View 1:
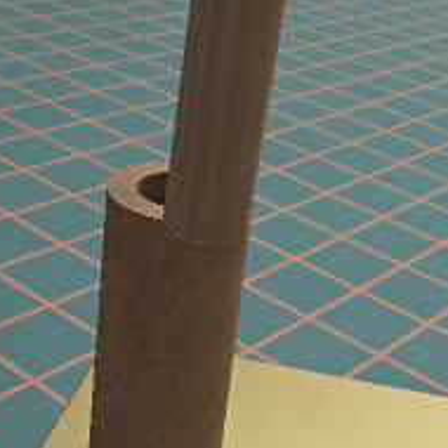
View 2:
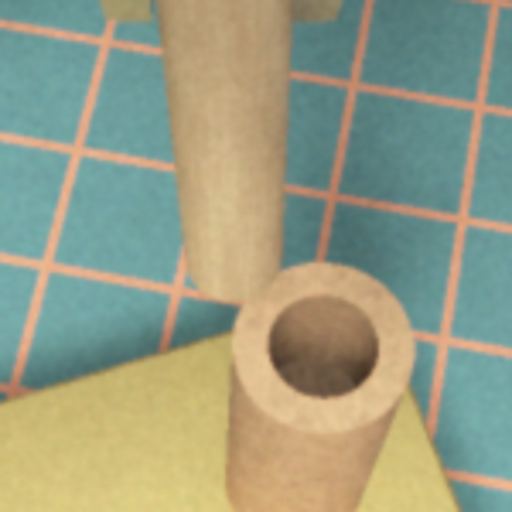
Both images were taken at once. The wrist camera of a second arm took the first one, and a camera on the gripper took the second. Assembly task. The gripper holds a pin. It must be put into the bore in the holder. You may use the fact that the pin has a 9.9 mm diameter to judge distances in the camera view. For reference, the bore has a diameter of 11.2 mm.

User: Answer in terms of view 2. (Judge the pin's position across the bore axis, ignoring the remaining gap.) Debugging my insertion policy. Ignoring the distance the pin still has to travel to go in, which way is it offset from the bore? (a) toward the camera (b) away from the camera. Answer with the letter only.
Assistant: b

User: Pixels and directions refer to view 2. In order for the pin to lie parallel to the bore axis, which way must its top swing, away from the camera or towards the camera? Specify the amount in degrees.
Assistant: 0°

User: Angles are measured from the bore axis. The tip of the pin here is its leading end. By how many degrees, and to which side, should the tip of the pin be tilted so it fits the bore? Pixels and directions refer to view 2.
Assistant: 2° to the left

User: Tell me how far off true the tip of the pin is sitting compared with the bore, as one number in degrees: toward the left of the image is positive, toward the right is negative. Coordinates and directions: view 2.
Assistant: -2°
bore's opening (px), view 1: [181, 189]
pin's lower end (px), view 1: [205, 227]
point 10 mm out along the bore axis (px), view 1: [188, 115]
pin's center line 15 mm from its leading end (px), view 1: [222, 106]
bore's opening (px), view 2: [323, 345]
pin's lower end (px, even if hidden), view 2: [233, 259]
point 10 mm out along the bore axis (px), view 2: [331, 307]
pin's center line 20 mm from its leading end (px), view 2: [230, 166]
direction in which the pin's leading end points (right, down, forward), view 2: [0.03, 0.36, 0.93]
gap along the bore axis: 1.1 mm
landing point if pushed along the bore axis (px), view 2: [233, 264]
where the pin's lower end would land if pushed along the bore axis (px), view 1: [204, 235]
